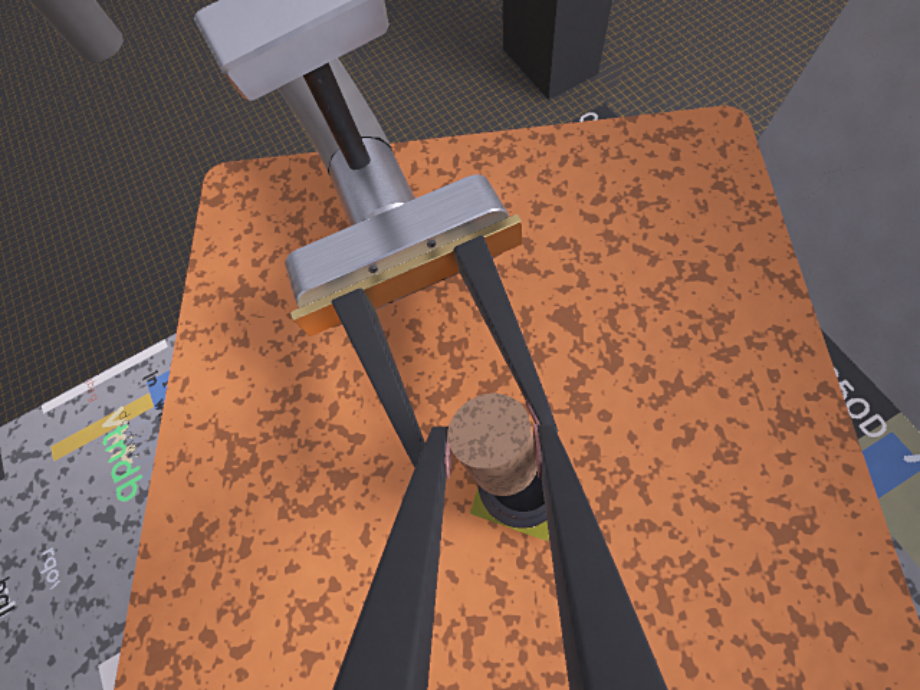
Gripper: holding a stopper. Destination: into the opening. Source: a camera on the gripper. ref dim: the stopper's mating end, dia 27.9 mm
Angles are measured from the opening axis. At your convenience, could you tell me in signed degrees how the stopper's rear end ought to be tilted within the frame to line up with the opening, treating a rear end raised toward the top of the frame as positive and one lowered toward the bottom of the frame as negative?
-19°
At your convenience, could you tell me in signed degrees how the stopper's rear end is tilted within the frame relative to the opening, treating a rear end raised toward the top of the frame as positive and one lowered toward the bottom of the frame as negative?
+19°
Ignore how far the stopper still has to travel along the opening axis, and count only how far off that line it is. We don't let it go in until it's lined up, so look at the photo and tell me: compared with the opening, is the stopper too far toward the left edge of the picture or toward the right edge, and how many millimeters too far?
Toward the left edge, 6.9 mm
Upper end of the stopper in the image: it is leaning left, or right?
left
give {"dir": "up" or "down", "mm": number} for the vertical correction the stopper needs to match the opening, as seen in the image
{"dir": "down", "mm": 3.3}
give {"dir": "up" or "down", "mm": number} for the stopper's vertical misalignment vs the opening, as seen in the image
{"dir": "up", "mm": 3.3}
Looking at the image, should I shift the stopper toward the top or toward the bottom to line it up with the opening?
Shift it toward the bottom of the image.
